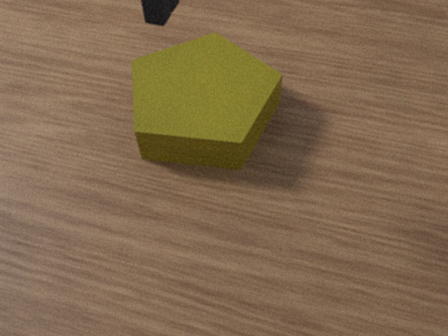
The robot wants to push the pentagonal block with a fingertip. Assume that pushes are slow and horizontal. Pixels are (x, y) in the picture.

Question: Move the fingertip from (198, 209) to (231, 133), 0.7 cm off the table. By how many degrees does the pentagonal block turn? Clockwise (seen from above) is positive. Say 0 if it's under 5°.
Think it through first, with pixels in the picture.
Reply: In the picture, it goes mostly up.
The center of mass is at (202, 99). Projected to the push's height, it's at (203, 104).
The push's line passes right of the center of mass.
Pushing up, right of the center of mass, turns it counterclockwise.
Answer: -20
